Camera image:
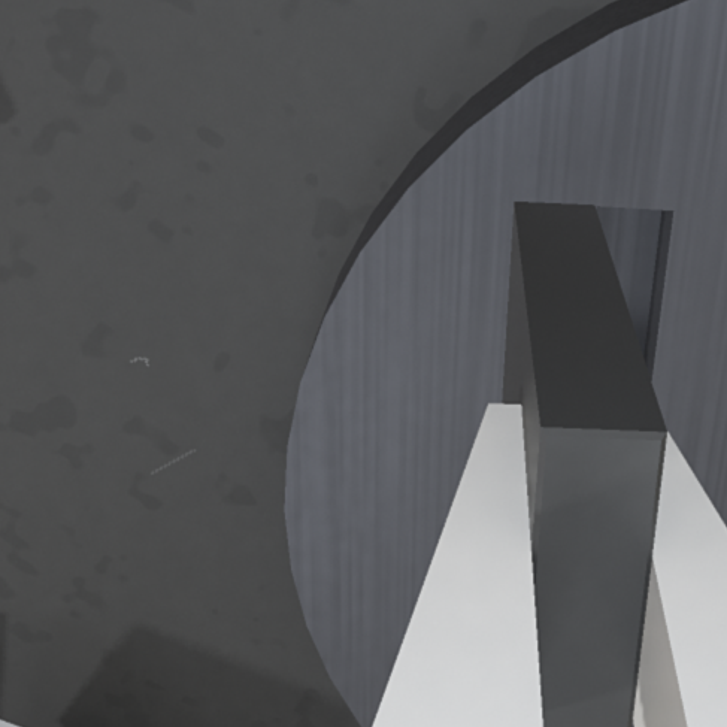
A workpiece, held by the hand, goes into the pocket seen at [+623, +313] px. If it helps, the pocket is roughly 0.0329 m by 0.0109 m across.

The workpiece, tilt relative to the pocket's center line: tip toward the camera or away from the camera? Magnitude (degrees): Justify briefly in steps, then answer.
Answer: Tip at (545, 324)
50 mm back along its center line: (574, 522)
If it were straight, that would be at (548, 562)
The difference has a component of 36.4 px toward the camera
At about 8.92 px/mm, that's 36.4 / 8.92 = 4.1 mm
Its back end leans asin(4.1 / 50) = 5° that way, so its tip points away from the camera
Answer: Away, 5 degrees
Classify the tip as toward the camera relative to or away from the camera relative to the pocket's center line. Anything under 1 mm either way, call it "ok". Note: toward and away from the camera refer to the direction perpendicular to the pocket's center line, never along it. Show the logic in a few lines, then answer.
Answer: Tip at (545, 324), pocket at (623, 313)
Gap along the axis ≈ 27.4 mm
Pushed straight in, it lands at (544, 241)
Its miss has a component of 78.7 px toward the camera
Scale that way ≈ 6.28 px/mm
Offset = 78.7 / 6.28 = 12.5 mm
Answer: Toward
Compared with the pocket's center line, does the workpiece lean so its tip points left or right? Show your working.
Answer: Tip at (545, 324)
50 mm back along its center line: (574, 522)
If it were straight, that would be at (548, 562)
The difference has a component of 30.1 px right
At about 10.92 px/mm, that's 30.1 / 10.92 = 2.8 mm
Its back end leans asin(2.8 / 50) = 3° that way, so its tip points left
Answer: Left
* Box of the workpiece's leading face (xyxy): [503, 204, 590, 435]
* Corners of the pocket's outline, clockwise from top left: (596, 206), (673, 210), (648, 411), (577, 407)
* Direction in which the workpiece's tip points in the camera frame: [-0.02, -0.42, 0.91]
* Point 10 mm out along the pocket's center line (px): (627, 343)
